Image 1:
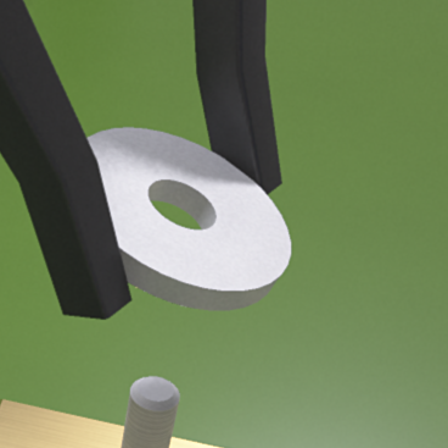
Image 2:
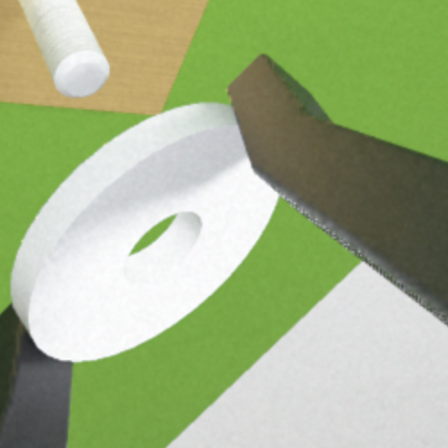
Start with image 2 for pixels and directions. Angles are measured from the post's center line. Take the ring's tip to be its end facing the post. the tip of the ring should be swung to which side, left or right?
right

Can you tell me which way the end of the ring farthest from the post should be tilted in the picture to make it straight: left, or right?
Left

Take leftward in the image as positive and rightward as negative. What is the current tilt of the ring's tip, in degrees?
13°

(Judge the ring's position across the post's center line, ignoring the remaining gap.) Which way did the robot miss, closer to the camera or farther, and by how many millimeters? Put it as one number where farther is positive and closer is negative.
-4 mm

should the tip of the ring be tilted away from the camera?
yes

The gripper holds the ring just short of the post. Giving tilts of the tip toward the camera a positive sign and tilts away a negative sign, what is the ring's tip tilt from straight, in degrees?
+11°

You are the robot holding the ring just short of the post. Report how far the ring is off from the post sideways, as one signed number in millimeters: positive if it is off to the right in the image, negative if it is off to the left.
-1 mm

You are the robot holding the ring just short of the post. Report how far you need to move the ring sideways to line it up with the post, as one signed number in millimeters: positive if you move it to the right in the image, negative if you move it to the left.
+1 mm

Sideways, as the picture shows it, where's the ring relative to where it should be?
Too far left
